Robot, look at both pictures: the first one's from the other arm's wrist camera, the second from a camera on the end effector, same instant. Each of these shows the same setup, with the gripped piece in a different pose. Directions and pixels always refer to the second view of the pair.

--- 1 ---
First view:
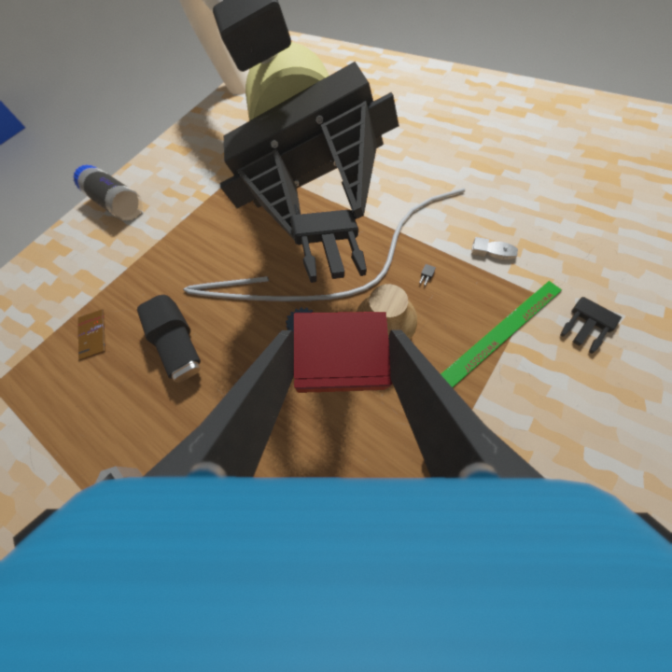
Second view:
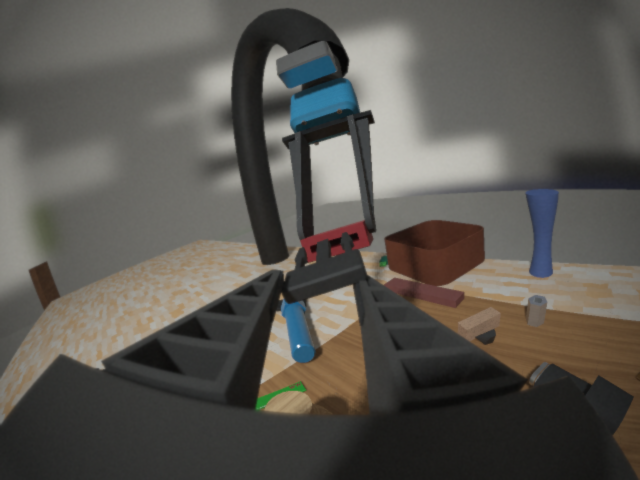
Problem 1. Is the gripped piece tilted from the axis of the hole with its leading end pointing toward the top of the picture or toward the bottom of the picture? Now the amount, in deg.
Up, 13°
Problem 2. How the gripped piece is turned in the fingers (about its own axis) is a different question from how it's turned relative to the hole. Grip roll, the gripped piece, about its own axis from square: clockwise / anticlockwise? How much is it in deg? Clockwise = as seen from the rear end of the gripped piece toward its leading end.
Anticlockwise, 23°
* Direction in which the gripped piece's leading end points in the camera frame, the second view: [0.02, -0.35, 0.94]

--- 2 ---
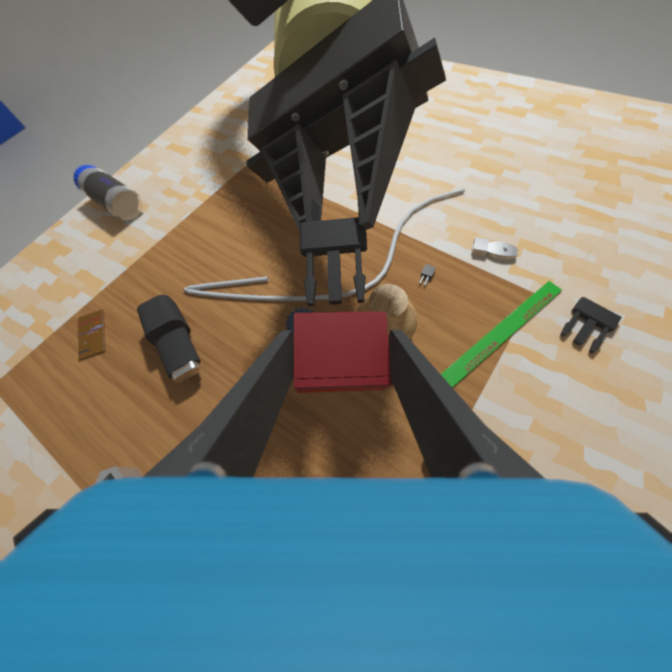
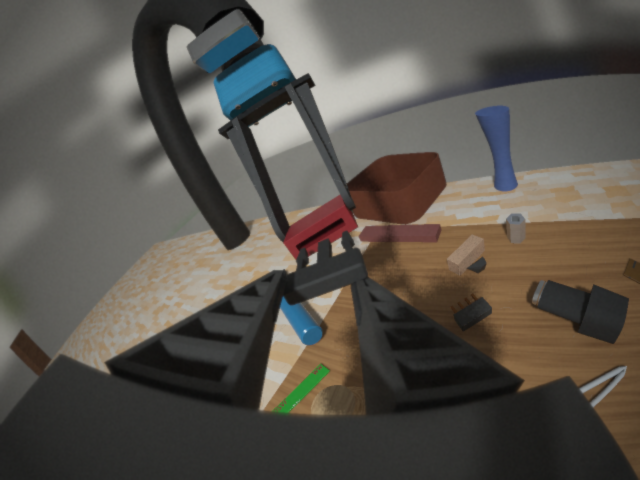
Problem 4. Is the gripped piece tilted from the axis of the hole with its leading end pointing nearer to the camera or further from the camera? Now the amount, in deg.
0°
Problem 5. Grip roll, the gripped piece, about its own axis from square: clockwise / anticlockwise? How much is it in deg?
Anticlockwise, 26°
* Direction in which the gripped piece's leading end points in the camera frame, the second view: [0.02, -0.36, 0.93]

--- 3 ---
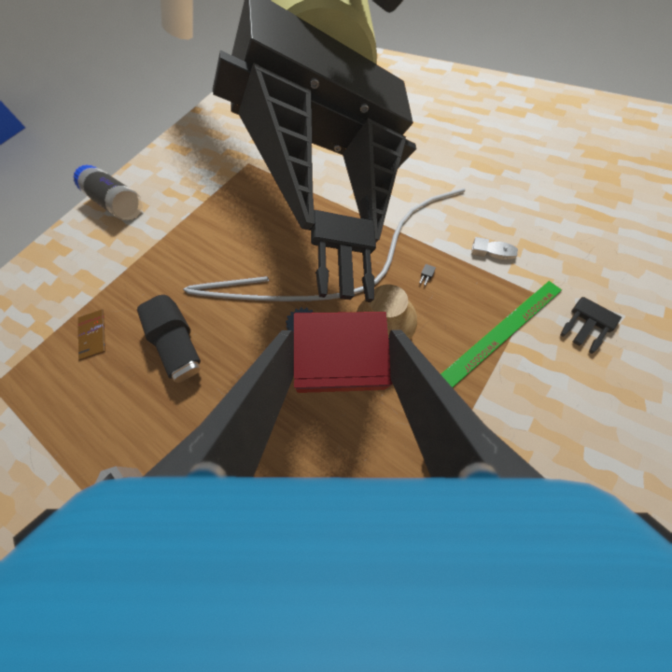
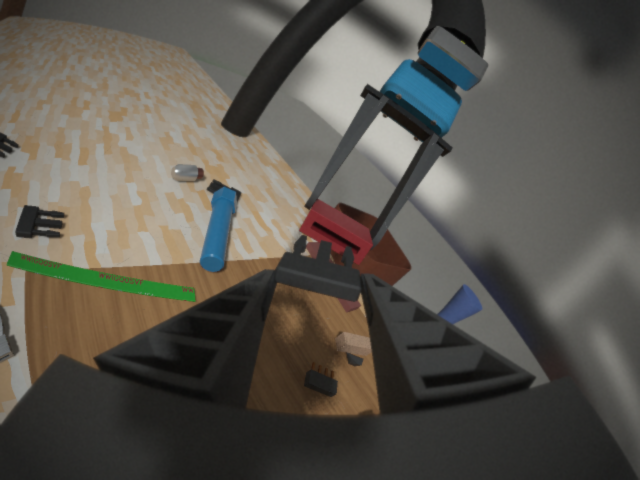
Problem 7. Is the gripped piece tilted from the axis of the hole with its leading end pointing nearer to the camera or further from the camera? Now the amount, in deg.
0°
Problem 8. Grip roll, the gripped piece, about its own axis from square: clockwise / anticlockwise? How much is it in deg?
Clockwise, 11°
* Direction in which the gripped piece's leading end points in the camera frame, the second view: [0.09, -0.33, 0.94]
